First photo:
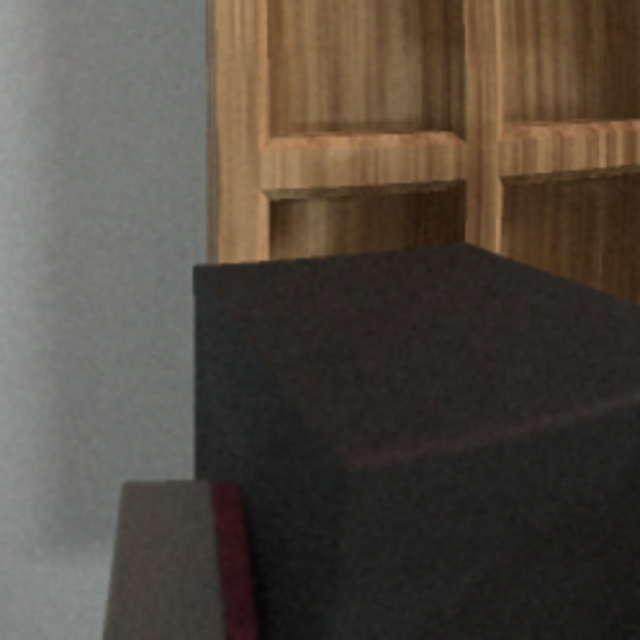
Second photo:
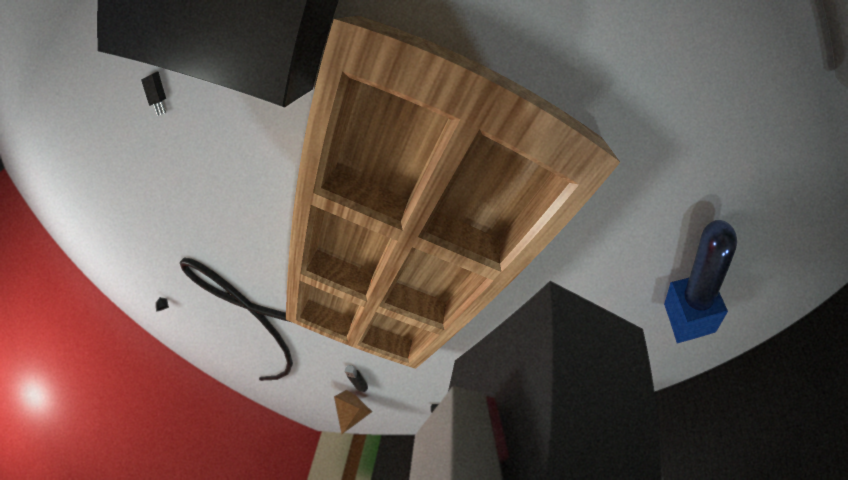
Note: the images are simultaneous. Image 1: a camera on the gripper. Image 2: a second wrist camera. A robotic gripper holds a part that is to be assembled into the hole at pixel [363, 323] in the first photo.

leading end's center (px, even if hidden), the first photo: [329, 433]
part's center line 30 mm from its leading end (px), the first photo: [443, 574]
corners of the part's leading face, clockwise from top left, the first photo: [196, 268], [459, 245], [433, 556], [195, 595]
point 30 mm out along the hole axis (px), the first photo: [424, 385]
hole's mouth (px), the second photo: [493, 212]
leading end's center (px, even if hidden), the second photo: [543, 348]
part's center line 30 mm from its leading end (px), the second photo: [536, 464]
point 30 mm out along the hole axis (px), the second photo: [493, 281]
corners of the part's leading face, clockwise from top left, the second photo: [457, 359], [550, 281], [640, 327], [537, 387]
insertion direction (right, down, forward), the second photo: [0.16, -0.67, 0.72]
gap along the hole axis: 44.3 mm
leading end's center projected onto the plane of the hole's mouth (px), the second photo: [531, 234]
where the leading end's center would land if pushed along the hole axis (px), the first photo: [266, 323]
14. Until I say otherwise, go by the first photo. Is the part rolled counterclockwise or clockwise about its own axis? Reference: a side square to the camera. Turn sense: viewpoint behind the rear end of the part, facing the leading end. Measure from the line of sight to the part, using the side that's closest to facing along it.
clockwise
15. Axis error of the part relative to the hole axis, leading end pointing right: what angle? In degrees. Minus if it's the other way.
-4.7
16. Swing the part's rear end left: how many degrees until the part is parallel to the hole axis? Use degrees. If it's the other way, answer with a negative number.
+4.7
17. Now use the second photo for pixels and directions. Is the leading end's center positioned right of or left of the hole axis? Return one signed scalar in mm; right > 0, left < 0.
+12.5
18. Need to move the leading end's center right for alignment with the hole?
no
